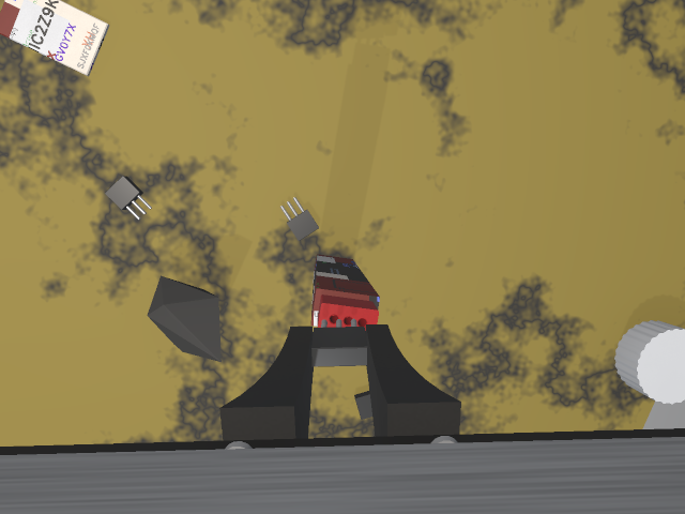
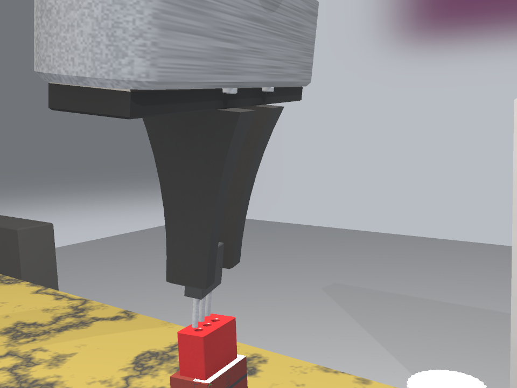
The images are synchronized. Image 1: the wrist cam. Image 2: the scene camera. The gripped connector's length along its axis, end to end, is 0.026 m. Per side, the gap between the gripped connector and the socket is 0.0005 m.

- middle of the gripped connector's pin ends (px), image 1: (339, 321)
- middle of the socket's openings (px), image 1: (348, 321)
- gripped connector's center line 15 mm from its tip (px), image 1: (339, 341)
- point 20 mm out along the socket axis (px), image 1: (353, 338)
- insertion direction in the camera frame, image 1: [-0.06, -0.11, 0.99]
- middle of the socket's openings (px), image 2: (207, 324)
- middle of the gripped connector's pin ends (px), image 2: (201, 320)
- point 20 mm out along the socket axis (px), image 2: (204, 266)
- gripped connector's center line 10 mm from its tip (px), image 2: (203, 292)
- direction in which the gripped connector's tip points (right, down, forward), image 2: [-0.08, 0.97, 0.21]
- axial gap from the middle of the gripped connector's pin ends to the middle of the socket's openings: 2.5 mm
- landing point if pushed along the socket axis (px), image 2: (201, 327)
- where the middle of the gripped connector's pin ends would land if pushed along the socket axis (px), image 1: (338, 319)
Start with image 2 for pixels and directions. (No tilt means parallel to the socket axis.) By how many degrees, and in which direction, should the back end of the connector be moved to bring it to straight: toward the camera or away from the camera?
6°, away from the camera
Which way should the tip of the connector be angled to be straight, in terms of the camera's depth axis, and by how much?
Toward the camera, 6°
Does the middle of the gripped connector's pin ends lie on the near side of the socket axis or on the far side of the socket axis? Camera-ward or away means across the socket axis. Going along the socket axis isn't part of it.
near side
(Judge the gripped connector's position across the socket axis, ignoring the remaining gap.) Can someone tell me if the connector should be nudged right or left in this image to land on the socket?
It should be nudged right.
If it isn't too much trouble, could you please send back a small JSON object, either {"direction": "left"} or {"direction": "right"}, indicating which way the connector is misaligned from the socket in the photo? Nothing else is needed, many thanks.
{"direction": "left"}
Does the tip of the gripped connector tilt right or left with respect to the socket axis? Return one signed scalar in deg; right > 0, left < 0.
-6
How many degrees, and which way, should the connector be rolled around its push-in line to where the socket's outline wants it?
10° clockwise.
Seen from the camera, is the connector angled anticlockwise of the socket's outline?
Yes
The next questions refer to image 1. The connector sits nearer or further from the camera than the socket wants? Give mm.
Nearer, 1.3 mm.
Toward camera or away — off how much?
1.3 mm toward the camera.
